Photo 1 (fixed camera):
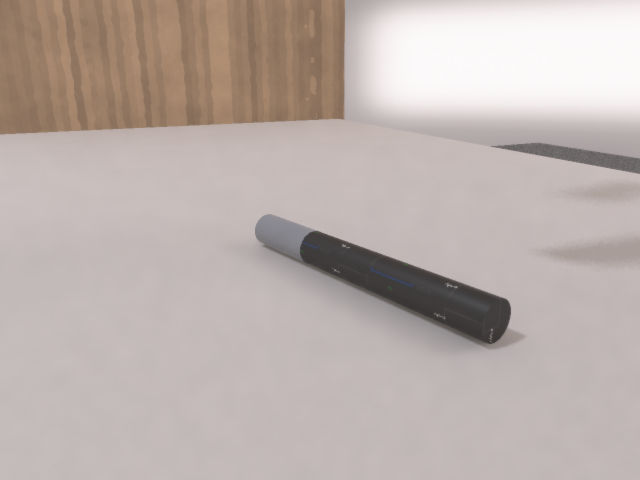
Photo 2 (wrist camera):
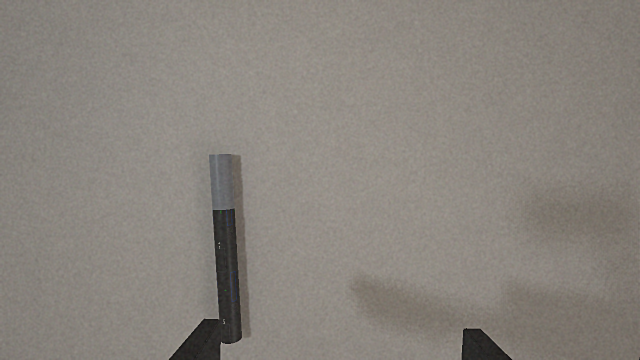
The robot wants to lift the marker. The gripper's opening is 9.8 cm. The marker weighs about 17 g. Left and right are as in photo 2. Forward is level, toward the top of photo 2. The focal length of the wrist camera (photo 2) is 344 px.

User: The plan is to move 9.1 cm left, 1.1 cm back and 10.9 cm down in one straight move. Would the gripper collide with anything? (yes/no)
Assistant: no
